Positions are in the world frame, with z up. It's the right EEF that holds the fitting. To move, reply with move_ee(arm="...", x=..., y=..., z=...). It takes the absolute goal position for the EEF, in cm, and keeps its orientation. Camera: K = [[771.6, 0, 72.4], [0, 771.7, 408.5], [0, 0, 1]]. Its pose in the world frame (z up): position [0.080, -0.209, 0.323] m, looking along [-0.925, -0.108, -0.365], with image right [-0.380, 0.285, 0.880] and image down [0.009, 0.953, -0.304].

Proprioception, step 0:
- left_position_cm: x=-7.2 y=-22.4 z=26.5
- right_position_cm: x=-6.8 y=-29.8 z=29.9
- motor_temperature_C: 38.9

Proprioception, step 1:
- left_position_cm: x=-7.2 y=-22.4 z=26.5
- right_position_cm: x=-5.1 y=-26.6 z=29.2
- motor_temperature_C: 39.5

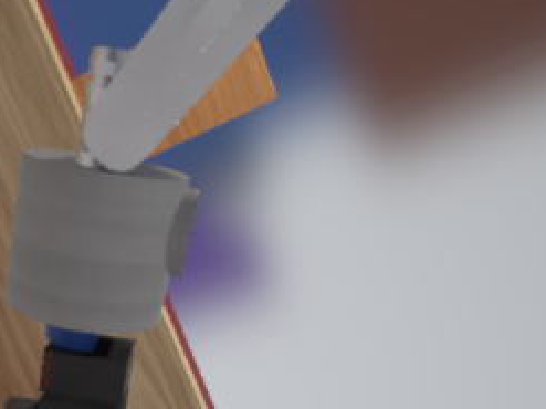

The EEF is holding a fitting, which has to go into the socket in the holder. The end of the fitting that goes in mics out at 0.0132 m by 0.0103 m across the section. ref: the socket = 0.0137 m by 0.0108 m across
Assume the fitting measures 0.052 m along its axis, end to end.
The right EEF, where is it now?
x=-5.1 y=-26.6 z=29.2
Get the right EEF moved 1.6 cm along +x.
move_ee(arm="right", x=-3.5, y=-26.6, z=29.2)
